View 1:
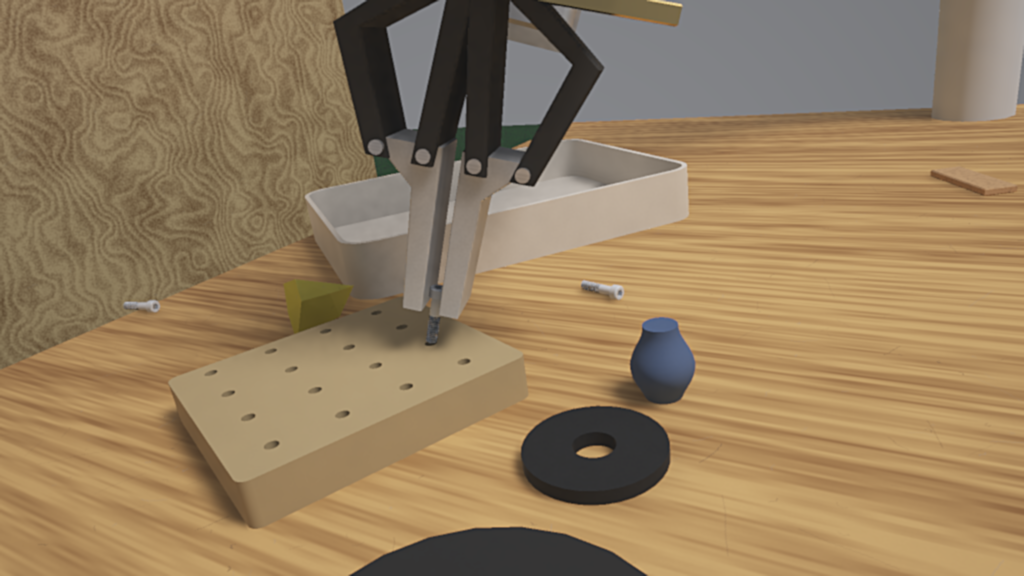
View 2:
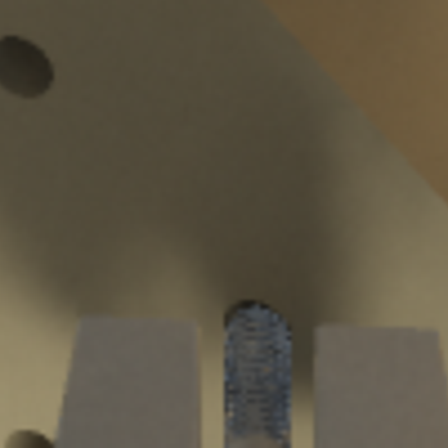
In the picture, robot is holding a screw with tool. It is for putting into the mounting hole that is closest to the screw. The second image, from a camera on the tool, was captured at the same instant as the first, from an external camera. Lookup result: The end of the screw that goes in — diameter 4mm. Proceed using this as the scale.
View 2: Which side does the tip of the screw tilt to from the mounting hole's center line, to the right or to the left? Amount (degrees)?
15 degrees left

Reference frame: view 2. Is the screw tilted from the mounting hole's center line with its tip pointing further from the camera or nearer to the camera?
Further

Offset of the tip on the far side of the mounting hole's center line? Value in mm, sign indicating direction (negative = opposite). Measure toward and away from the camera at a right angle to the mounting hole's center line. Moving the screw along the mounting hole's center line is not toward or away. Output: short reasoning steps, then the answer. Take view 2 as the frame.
View 2: tip at [257, 333], mounting hole at [257, 330]
View 1: tip at [431, 340], mounting hole at [430, 343]
Let g be the gap along the axis, d the offset away from view 2's camera, and s the offset to the right in view 2
s ≈ 0.1 mm
In view 2 it looks 0.1 mm out along the axis: 0.72 g + 0.69 d = 0.1
In view 1 it looks 0.8 mm out along the axis: 0.91 g - 0.33 d - 0.24 s = 0.8
Solving: g = 0.7 mm, d = -0.6 mm
So: -0.6

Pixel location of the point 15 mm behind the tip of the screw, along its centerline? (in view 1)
[436, 301]

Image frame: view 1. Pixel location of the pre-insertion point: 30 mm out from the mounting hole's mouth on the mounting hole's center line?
[416, 263]

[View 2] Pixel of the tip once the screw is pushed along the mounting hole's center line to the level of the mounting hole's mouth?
[260, 325]

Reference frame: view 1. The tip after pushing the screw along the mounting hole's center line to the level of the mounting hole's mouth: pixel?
[431, 342]

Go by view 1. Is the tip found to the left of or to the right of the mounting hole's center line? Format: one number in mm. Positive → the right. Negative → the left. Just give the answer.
+0.3

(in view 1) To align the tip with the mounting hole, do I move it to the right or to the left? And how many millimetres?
0.3 mm left
